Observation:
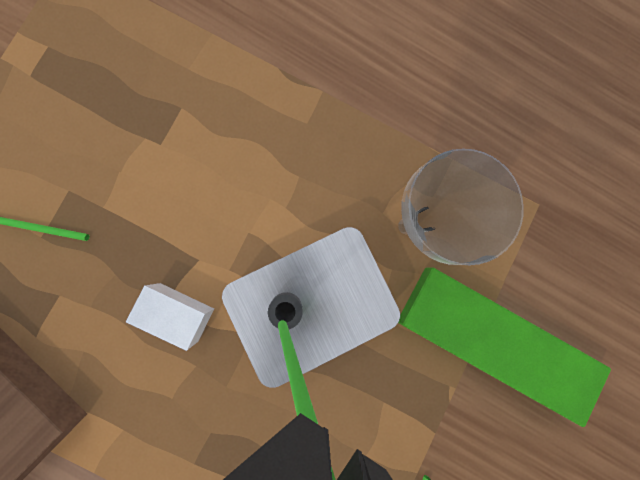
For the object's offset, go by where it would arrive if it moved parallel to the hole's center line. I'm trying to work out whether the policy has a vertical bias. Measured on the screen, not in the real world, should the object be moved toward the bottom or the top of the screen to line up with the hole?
Top
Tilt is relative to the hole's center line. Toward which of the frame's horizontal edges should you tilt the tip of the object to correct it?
Toward the bottom edge
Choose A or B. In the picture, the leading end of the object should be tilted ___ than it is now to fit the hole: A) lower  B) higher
A
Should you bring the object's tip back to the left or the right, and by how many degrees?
The right, 8°
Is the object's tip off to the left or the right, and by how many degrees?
The left, 8°
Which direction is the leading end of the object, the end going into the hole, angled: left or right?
left
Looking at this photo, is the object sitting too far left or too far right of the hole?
It's sitting too far left.
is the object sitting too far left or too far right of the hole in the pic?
too far left
